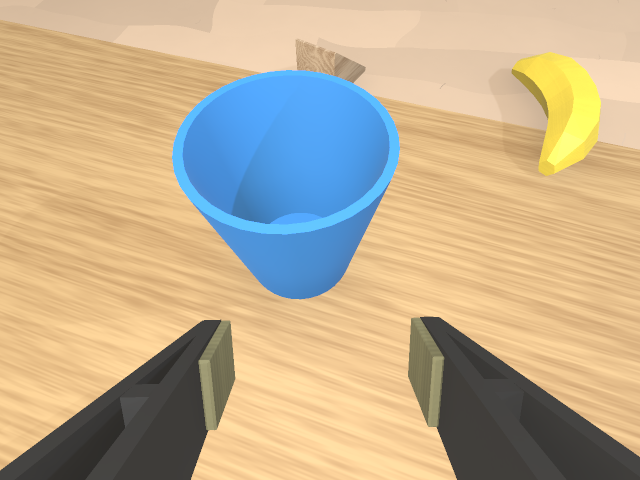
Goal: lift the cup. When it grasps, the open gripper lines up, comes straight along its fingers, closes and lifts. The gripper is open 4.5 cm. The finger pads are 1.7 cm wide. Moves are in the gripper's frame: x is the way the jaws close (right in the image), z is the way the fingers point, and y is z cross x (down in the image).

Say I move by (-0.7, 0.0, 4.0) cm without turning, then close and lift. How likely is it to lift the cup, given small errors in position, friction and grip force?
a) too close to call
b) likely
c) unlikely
c

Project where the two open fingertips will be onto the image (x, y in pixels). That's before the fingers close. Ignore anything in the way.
(239, 290) and (361, 288)

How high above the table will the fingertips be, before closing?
5.2 cm
